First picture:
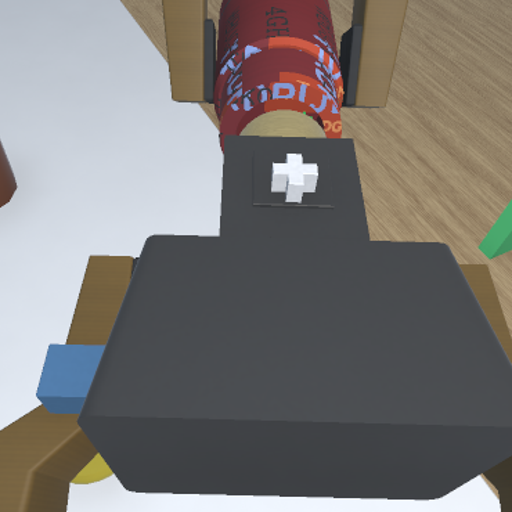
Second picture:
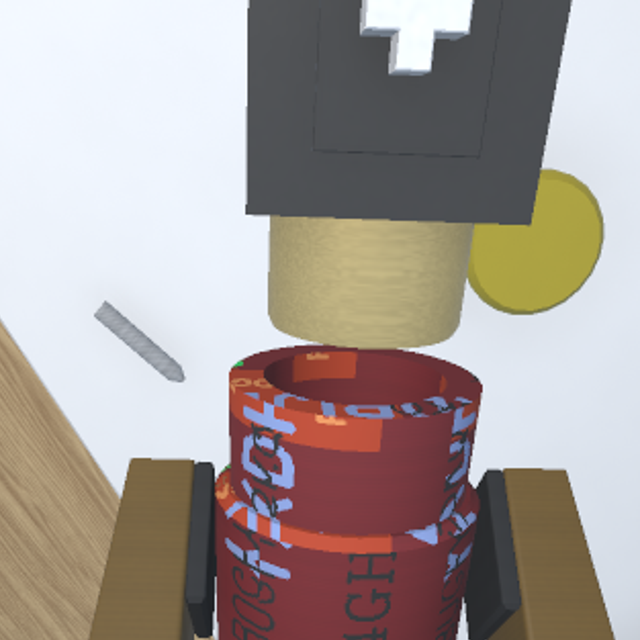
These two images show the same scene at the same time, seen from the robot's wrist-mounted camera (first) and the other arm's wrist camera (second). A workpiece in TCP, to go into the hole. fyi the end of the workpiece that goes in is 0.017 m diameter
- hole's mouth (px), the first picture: (279, 138)
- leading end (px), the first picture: (281, 148)
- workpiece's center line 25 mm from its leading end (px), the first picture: (285, 251)
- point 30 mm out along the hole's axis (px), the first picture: (285, 258)
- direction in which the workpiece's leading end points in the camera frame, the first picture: [0.02, -0.84, 0.55]
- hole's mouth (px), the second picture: (354, 375)
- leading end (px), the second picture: (361, 324)
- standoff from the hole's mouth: 5.2 mm
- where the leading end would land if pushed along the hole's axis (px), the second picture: (357, 381)
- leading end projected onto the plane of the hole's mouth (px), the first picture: (280, 130)

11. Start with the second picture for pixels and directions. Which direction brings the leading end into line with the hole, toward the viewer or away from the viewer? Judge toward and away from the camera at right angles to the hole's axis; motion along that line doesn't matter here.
away

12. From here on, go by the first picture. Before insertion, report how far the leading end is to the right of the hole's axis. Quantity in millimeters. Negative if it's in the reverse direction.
0.2

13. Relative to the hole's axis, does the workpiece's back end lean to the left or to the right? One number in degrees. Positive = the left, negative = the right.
0
